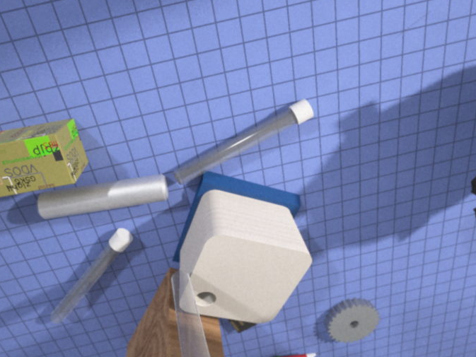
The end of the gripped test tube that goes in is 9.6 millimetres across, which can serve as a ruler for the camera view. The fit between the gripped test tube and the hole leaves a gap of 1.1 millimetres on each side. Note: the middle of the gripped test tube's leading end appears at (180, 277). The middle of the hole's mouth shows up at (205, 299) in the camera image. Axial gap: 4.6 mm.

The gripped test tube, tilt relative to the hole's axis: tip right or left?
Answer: Left

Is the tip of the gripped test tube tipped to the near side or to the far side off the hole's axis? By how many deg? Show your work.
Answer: If it were straight, the gripped test tube would be seen about 49° from end-on
It's seen about 30° from end-on
Its tail end leans 49 - 30 = 19° to the near side, so its tip points to the far side
Answer: 19° to the far side

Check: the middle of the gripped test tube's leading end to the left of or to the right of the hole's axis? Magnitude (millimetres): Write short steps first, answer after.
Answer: Tip at (180, 277), hole at (205, 299)
Gap along the axis ≈ 4.6 mm
Pushed straight in, it lands at (180, 271)
Its miss has a component of 24.1 px left
Scale that way ≈ 1.8 px/mm
Offset = 24.1 / 1.8 = 13.4 mm
Answer: 13.4 mm left

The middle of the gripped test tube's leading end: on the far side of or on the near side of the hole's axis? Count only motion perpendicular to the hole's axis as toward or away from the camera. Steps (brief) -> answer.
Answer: Tip at (180, 277), hole at (205, 299)
Gap along the axis ≈ 4.6 mm
Pushed straight in, it lands at (180, 271)
Its miss has a component of 29.3 px to the near side
Scale that way ≈ 1.22 px/mm
Offset = 29.3 / 1.22 = 24.0 mm
Answer: Near side

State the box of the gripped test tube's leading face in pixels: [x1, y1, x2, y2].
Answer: [172, 270, 188, 285]

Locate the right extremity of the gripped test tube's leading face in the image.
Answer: (188, 276)

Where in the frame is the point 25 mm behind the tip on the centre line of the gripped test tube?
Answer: (186, 306)

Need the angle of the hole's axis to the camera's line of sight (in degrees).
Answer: 53

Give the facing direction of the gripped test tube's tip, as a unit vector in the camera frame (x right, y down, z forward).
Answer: [-0.19, -0.18, 0.97]

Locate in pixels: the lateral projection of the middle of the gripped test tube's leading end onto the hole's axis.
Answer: (205, 306)

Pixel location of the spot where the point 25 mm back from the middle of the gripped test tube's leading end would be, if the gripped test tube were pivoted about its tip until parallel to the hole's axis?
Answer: (179, 321)
